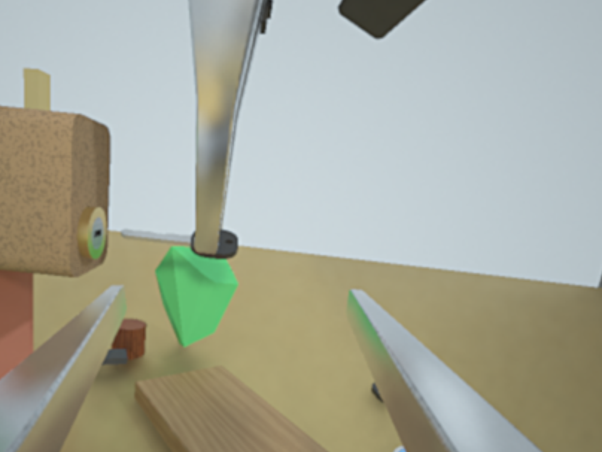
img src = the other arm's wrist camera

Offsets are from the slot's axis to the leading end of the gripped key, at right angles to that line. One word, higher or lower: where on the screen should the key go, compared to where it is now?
lower

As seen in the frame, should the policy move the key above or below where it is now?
Below

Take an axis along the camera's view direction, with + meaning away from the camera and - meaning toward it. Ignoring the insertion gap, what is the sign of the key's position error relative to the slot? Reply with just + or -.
+

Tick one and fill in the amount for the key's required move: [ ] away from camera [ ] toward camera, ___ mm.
Toward camera, 28 mm

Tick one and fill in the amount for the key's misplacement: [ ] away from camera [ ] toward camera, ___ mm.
Away from camera, 28 mm
